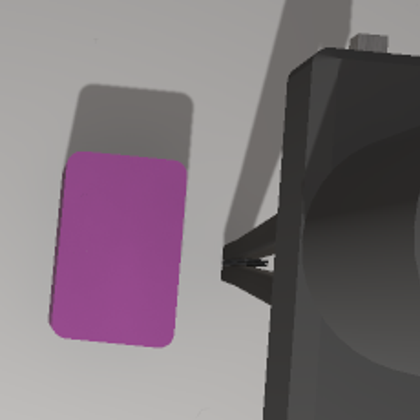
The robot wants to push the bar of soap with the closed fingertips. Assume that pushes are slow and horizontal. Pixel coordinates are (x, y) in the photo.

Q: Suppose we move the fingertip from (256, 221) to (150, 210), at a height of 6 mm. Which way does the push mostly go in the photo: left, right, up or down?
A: left

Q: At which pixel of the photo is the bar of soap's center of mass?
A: (115, 249)

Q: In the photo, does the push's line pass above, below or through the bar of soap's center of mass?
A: Above it

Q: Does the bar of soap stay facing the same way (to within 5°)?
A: No.
